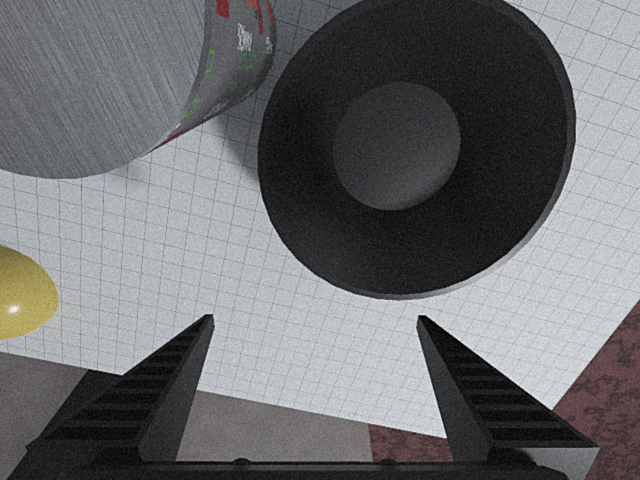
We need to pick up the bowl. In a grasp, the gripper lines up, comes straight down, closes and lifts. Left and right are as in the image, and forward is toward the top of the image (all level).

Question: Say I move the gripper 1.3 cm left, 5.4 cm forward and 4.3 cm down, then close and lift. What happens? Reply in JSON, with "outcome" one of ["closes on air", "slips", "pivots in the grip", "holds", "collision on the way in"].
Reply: {"outcome": "pivots in the grip"}

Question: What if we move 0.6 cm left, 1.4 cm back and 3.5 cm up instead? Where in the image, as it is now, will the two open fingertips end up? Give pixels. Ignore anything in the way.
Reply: (177, 413) and (418, 413)

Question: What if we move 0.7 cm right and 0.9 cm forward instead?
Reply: (226, 302) and (435, 303)
